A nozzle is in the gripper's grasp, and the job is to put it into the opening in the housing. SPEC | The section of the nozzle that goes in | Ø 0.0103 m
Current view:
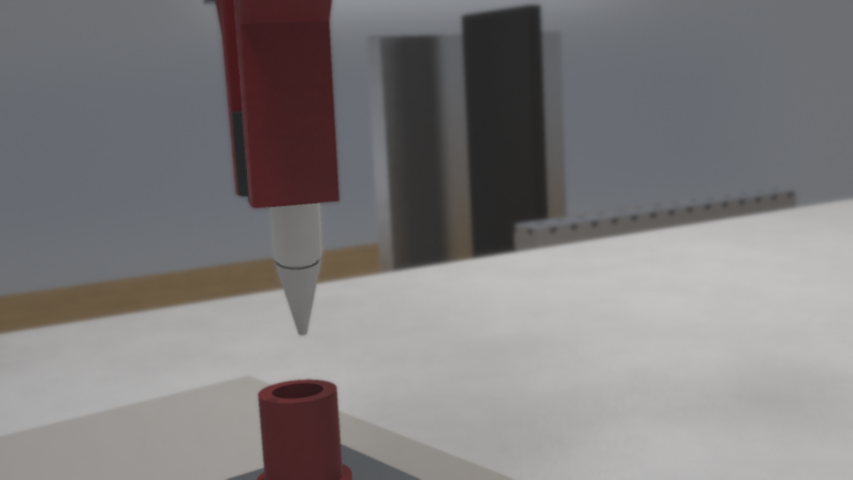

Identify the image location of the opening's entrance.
(297,390)

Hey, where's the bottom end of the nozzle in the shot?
(302,333)

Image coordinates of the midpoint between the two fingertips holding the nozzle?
(284,197)

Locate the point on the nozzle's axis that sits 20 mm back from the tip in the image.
(297,254)

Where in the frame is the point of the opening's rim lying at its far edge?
(297,383)

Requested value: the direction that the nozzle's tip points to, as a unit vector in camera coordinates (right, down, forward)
[0.00, 0.89, 0.46]

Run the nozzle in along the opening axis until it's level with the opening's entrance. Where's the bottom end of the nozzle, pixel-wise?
(306,384)

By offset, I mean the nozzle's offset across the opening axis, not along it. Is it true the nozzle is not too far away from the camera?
No

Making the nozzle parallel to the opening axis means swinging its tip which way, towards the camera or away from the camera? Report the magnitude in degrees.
19 degrees towards

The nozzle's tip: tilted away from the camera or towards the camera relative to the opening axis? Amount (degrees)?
19 degrees away

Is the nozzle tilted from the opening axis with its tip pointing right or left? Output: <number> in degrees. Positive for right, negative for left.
0
